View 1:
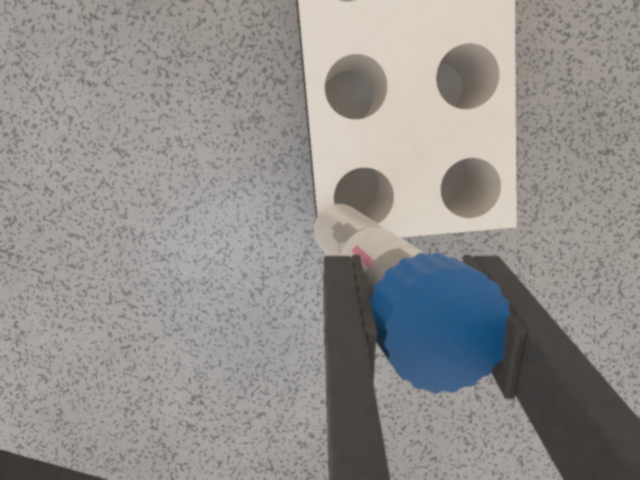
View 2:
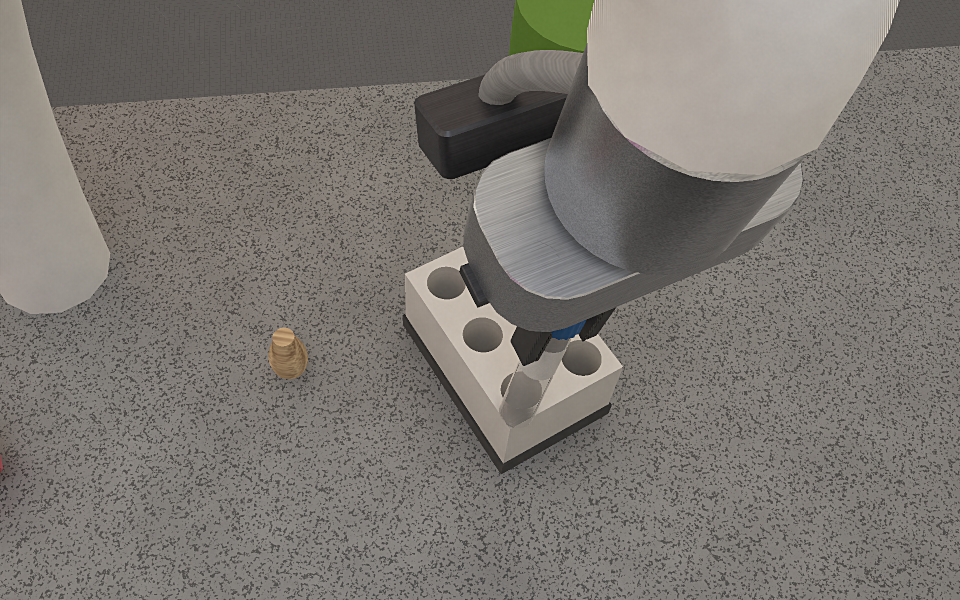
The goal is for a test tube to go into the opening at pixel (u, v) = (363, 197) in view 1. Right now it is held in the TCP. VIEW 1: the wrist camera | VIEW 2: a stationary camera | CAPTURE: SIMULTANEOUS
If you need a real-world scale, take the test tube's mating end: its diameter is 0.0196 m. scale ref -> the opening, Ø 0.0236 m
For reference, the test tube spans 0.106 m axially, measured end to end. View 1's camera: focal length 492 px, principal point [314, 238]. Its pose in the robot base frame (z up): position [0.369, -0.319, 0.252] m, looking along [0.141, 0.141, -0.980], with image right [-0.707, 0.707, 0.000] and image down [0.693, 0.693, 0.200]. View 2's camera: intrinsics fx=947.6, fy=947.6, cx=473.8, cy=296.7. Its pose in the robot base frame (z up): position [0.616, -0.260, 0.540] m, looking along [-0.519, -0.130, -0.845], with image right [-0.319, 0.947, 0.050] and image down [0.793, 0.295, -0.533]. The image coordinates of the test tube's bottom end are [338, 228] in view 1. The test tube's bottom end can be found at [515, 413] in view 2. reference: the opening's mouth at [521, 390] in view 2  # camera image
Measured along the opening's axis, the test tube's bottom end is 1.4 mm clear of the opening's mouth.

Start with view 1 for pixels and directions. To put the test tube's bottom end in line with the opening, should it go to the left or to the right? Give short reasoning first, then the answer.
Tip at [338, 228], opening at [363, 197]
Gap along the axis ≈ 1.4 mm
Pushed straight in, it lands at [338, 227]
Its miss has a component of 25.4 px to the left
Scale that way ≈ 2.55 px/mm
Offset = 25.4 / 2.55 = 10.0 mm
So: right

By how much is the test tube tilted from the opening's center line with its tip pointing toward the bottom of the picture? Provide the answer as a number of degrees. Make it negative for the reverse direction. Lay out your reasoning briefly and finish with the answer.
Tip at [338, 228]
50 mm back along its center line: [370, 259]
If it were straight, that would be at [346, 259]
The difference has a component of 0.1 px toward the bottom of the picture
At about 3.33 px/mm, that's 0.1 / 3.33 = 0.0 mm
Its rear end leans asin(0.0 / 50) = 0° that way
So: 0

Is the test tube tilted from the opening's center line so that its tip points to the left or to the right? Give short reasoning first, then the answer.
Tip at [338, 228]
50 mm back along its center line: [370, 259]
If it were straight, that would be at [346, 259]
The difference has a component of 24.9 px to the right
At about 3.42 px/mm, that's 24.9 / 3.42 = 7.3 mm
Its rear end leans asin(7.3 / 50) = 8° that way, so its tip points to the left
So: left

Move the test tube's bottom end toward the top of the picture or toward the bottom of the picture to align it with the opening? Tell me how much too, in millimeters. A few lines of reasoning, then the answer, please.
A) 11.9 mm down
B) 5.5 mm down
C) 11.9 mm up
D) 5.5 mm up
Tip at [338, 228], opening at [363, 197]
Gap along the axis ≈ 1.4 mm
Pushed straight in, it lands at [338, 227]
Its miss has a component of 30.1 px toward the bottom of the picture
Scale that way ≈ 2.53 px/mm
Offset = 30.1 / 2.53 = 11.9 mm
So: C
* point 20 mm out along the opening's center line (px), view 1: [369, 204]
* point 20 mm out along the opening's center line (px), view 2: [524, 373]
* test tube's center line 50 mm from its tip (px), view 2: [536, 366]
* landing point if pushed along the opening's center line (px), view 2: [515, 414]
